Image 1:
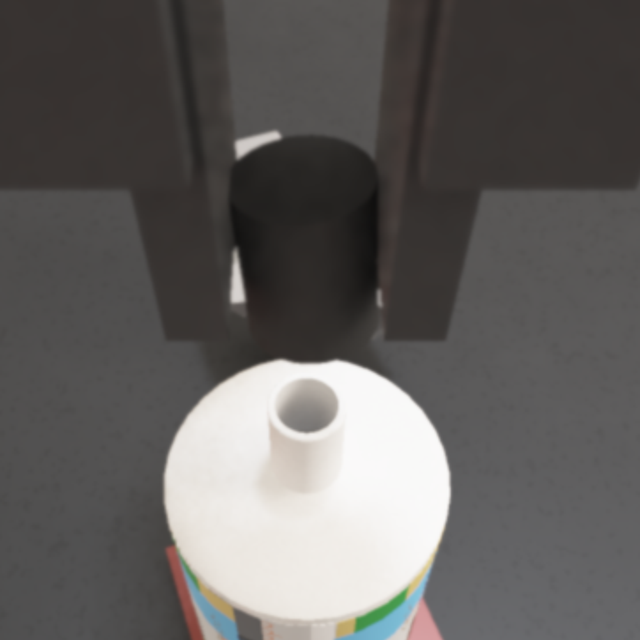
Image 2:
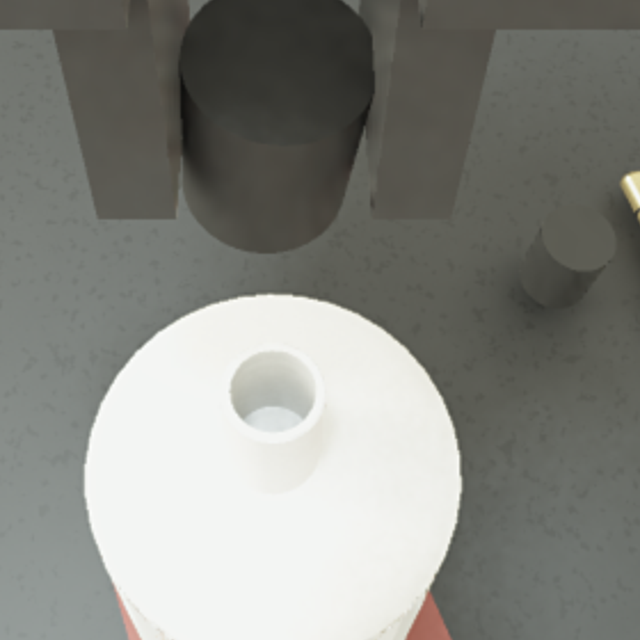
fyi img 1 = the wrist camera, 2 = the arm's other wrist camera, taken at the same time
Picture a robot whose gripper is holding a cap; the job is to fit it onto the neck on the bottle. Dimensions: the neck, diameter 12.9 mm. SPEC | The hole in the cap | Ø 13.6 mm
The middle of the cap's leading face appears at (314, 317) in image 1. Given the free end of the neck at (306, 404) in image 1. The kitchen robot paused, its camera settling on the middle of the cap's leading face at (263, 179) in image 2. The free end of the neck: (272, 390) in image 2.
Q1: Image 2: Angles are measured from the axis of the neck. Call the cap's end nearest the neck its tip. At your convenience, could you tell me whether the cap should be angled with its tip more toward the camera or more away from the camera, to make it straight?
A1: Toward
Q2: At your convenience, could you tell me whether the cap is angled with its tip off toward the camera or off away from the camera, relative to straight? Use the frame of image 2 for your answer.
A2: Away
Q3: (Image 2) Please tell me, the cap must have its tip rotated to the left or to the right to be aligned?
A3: To the right.
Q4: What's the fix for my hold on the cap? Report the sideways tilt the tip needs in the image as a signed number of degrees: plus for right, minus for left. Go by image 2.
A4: 4°
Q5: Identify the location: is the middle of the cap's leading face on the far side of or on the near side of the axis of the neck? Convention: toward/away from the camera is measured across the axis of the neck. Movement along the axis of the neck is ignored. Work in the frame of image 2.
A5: far side
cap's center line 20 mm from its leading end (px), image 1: (302, 187)
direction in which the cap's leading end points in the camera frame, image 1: [0.07, 0.72, 0.69]
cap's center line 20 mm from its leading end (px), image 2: (278, 67)
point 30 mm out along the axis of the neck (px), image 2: (272, 266)
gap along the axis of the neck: 33.5 mm
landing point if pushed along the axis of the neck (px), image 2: (266, 330)
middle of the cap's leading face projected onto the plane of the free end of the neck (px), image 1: (312, 448)
